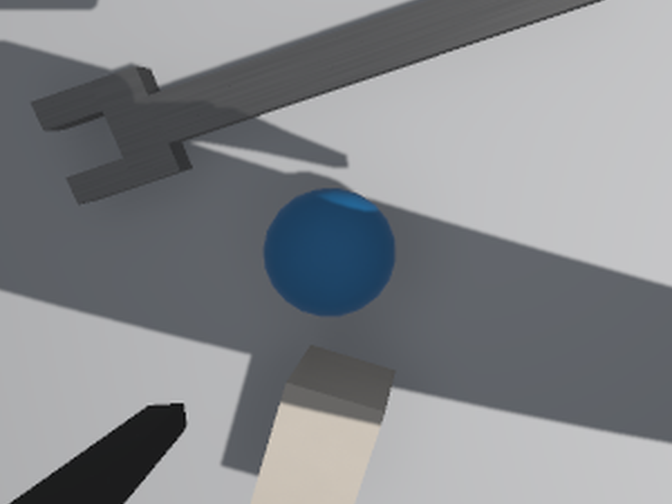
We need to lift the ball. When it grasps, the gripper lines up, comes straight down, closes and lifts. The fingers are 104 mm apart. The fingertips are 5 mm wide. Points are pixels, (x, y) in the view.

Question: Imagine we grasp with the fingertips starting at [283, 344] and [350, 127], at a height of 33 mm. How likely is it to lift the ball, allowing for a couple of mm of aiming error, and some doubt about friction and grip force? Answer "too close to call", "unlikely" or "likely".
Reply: likely
